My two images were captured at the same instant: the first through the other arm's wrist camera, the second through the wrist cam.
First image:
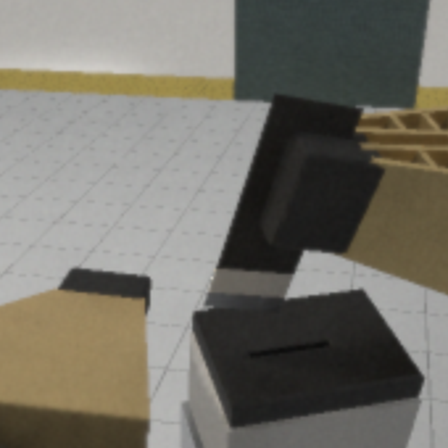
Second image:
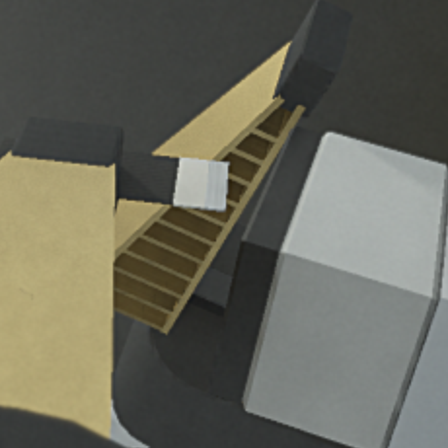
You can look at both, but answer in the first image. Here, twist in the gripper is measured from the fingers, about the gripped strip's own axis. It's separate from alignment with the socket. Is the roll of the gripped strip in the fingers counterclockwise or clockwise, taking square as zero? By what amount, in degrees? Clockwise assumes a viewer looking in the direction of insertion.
0 deg
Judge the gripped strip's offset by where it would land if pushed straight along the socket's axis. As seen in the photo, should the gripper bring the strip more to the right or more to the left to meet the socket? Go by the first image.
It should bring it more to the right.
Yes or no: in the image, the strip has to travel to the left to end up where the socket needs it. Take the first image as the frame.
No
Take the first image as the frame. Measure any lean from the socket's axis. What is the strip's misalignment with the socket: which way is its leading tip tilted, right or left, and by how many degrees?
Left, 13 degrees
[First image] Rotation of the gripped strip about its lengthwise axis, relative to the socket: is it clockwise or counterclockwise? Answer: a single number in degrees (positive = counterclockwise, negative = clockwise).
-1
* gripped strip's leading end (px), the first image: [241, 308]
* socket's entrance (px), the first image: [290, 348]
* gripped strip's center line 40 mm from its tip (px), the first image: [307, 135]
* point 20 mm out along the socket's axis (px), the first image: [301, 272]
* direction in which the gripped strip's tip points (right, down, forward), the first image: [-0.26, 0.71, 0.65]
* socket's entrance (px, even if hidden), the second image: [254, 246]
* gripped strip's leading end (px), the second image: [226, 186]
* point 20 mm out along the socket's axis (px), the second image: [154, 216]
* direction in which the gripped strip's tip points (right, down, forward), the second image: [0.99, 0.12, 0.00]
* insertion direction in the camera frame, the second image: [0.95, 0.27, -0.16]
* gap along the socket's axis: 9.0 mm
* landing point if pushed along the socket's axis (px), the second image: [270, 199]
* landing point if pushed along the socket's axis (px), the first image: [238, 341]
